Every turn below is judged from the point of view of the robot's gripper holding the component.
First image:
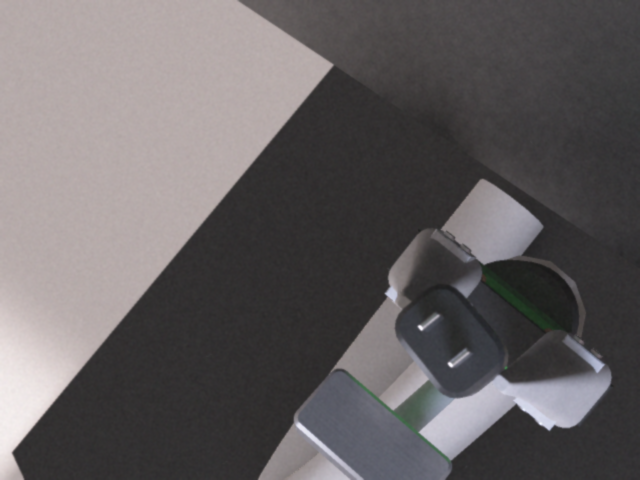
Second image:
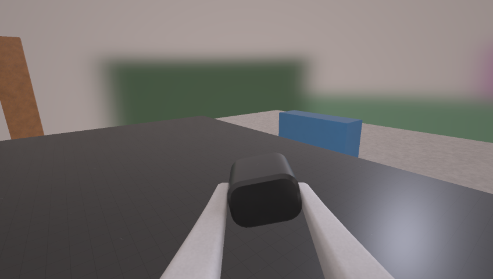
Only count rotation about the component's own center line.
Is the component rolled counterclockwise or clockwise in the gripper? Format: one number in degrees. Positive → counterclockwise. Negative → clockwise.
11
